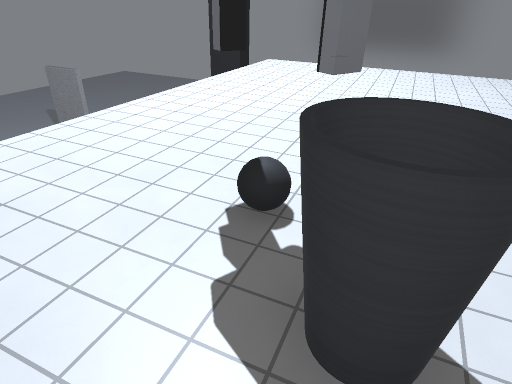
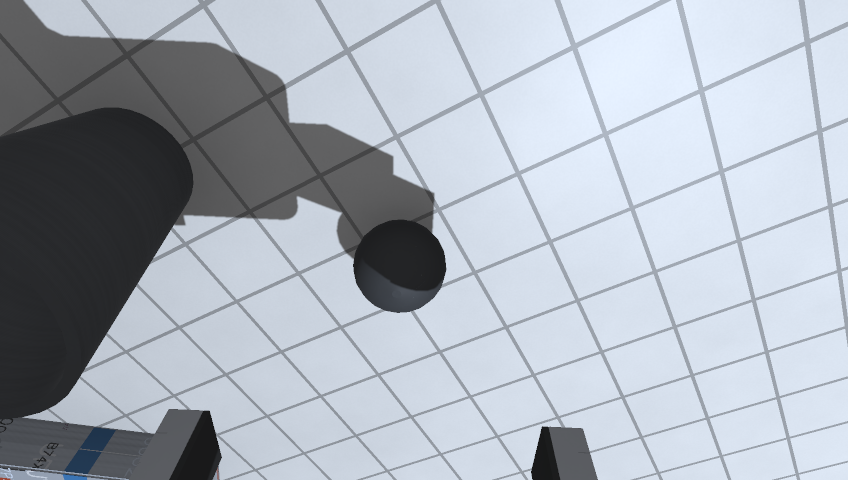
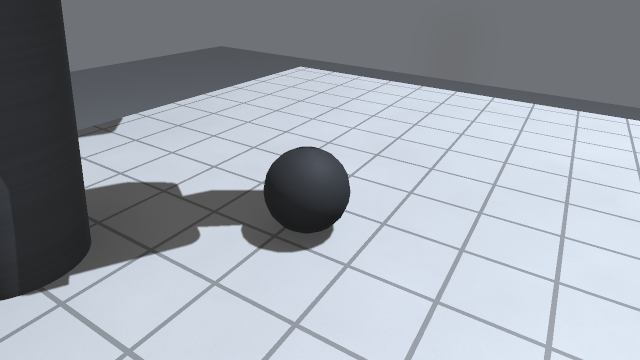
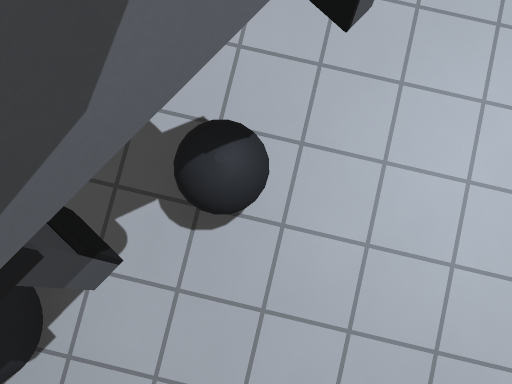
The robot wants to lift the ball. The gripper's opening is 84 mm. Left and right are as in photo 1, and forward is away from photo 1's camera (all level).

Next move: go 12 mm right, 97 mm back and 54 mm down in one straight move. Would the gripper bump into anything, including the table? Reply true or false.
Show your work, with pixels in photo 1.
Path of the gripper's tip: (274, 58) to (310, 243)
Height above the table: 96 mm to 43 mm
After 28 mm, a finger hits the cup at (352, 97).
Answer: true
